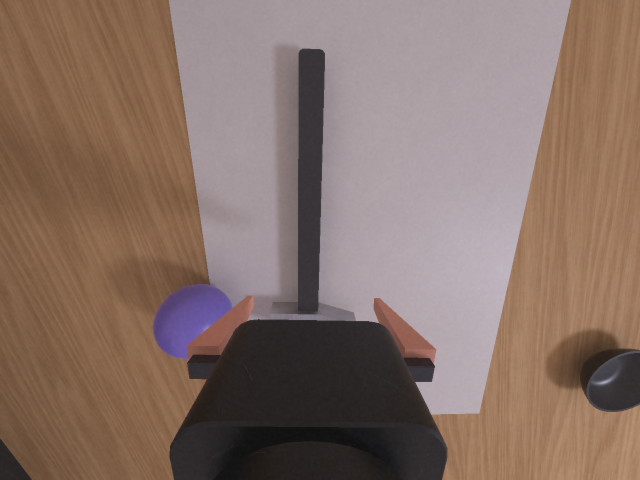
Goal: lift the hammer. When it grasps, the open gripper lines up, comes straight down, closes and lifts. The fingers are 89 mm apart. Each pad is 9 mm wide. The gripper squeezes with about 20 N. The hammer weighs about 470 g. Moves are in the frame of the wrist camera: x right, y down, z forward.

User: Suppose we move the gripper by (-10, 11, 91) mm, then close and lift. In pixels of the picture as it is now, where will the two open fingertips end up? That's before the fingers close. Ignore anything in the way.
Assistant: (268, 288) and (346, 290)

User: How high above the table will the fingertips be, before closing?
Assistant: 11 mm

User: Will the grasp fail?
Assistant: No

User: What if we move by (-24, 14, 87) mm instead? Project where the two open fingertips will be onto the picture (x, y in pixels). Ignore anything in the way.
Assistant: (255, 292) and (334, 293)

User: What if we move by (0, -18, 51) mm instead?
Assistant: (269, 268) and (361, 270)

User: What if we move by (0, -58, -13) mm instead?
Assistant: (247, 219) and (378, 223)

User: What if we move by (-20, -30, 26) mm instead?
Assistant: (238, 257) and (342, 259)
